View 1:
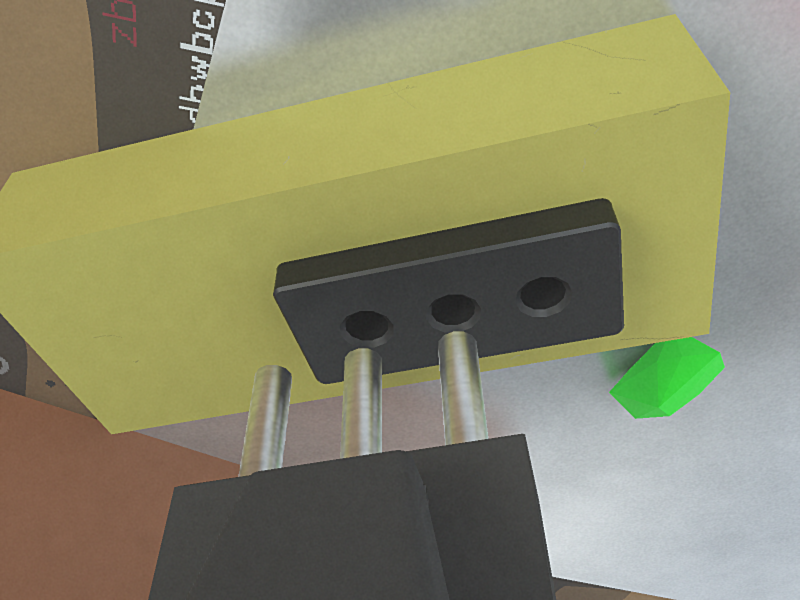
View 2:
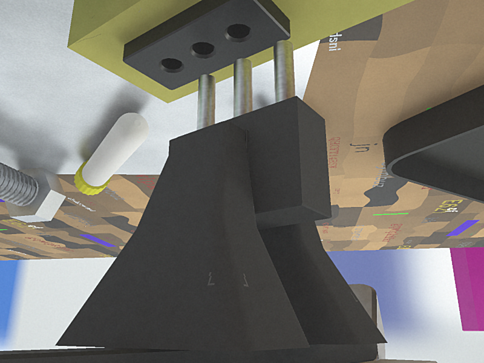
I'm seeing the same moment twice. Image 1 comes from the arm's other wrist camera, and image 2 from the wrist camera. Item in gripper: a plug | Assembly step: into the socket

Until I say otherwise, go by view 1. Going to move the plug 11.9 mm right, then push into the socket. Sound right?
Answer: Yes. It's already straight, so go ahead.
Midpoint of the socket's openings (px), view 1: (453, 314)
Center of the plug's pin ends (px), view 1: (363, 360)
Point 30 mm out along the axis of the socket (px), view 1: (473, 520)
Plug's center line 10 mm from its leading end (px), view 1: (361, 426)
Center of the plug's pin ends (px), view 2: (242, 63)
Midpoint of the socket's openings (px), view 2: (203, 50)
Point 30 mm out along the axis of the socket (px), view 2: (199, 152)
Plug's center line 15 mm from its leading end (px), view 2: (242, 116)
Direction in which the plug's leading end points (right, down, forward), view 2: [0.00, -0.95, 0.32]
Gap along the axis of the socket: 7.6 mm
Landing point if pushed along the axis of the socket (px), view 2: (242, 38)
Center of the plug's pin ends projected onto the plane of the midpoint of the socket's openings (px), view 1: (364, 317)
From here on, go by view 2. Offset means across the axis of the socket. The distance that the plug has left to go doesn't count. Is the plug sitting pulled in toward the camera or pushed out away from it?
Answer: Pulled in toward the camera, 5.5 mm.
